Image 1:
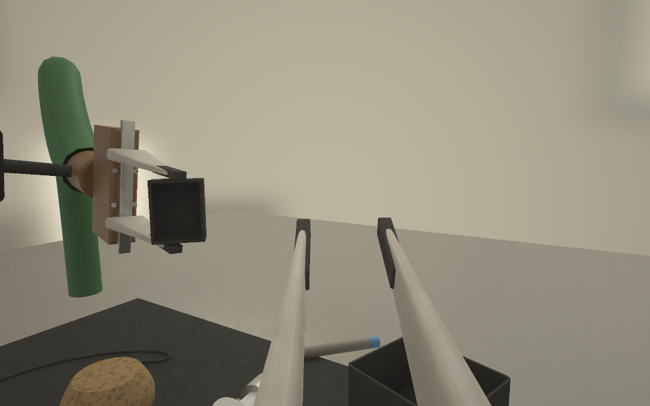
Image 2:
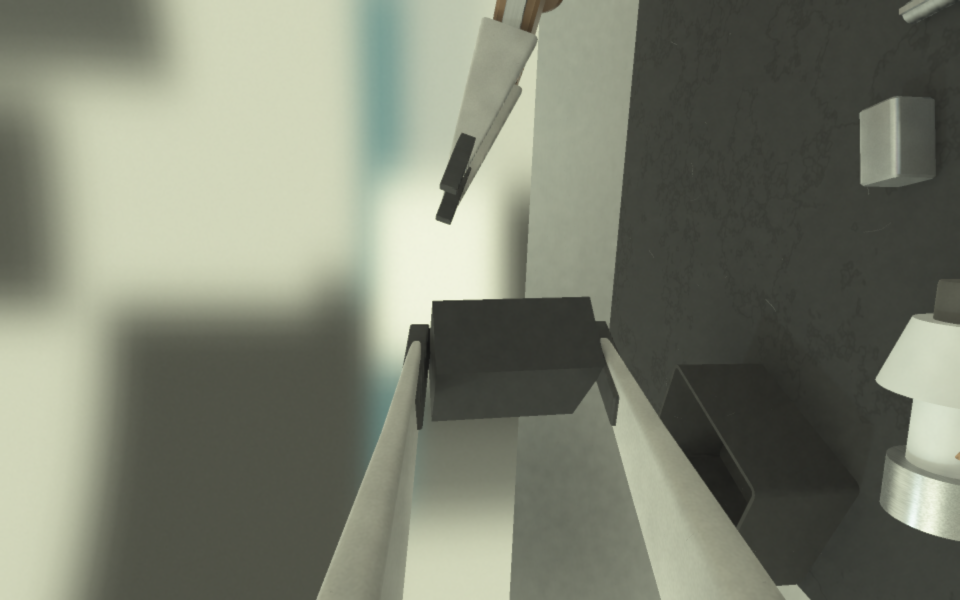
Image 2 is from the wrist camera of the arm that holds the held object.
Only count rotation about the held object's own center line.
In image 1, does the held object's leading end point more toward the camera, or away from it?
toward

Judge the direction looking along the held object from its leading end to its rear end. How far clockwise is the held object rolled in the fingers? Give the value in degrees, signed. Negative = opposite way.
-6.2
